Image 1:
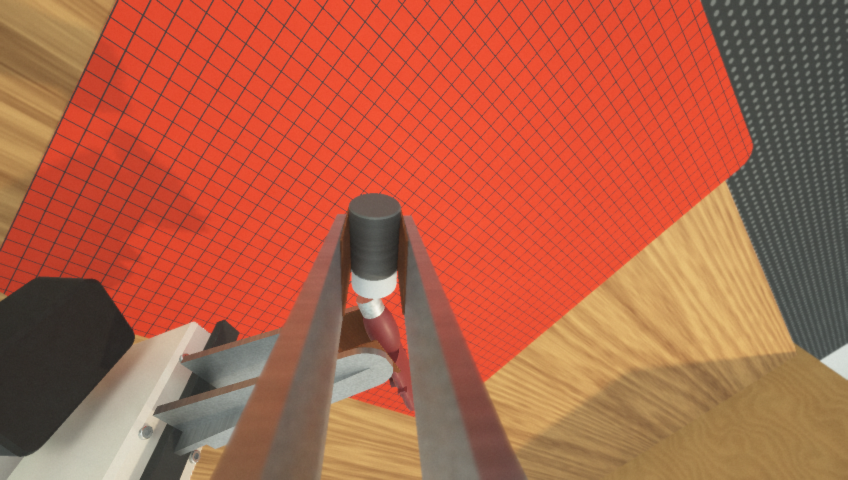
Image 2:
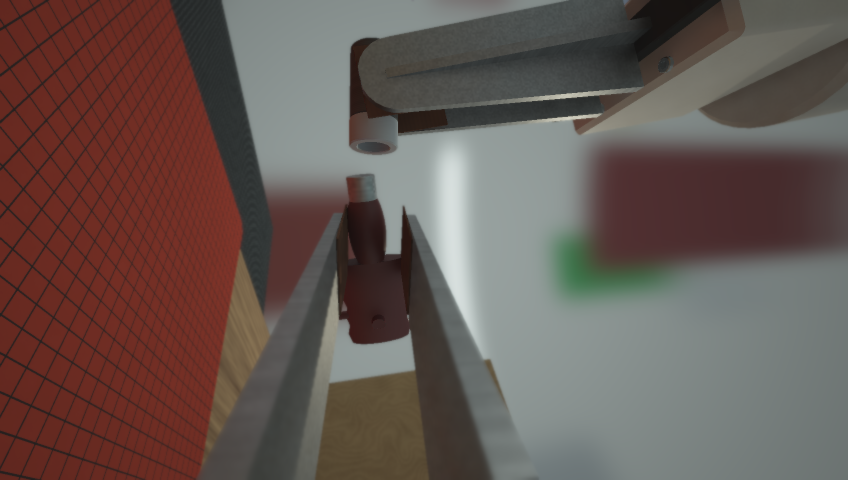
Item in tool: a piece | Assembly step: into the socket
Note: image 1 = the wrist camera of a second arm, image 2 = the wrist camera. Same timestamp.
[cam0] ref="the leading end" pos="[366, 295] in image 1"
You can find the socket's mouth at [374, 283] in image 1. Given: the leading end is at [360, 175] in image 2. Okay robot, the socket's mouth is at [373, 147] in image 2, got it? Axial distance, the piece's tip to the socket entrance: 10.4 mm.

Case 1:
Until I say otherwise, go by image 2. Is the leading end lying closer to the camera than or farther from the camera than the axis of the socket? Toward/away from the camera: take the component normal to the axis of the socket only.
Closer
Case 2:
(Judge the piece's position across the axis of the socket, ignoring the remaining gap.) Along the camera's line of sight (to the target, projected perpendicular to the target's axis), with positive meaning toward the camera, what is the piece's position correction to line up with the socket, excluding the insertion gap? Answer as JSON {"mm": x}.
{"mm": -2.8}
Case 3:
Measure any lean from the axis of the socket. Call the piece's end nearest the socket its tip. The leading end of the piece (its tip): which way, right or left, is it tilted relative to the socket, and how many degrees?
Left, 8°
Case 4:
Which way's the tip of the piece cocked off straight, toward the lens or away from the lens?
Toward
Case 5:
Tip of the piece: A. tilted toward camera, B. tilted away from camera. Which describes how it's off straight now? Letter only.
A
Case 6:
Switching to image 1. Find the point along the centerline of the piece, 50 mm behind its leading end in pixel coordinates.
[404, 376]
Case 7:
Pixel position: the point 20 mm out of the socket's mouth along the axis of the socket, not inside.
[373, 320]
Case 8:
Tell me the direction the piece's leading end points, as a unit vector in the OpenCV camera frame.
[-0.27, -0.83, -0.48]
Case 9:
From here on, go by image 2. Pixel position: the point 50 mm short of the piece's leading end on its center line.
[377, 311]
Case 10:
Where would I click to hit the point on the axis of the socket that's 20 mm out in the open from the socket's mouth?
[372, 206]
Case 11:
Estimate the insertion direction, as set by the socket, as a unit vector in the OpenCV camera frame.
[0.00, -1.00, 0.06]
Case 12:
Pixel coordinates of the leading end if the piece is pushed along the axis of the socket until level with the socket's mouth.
[360, 144]
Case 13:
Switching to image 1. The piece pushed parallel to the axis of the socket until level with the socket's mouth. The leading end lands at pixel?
[366, 276]
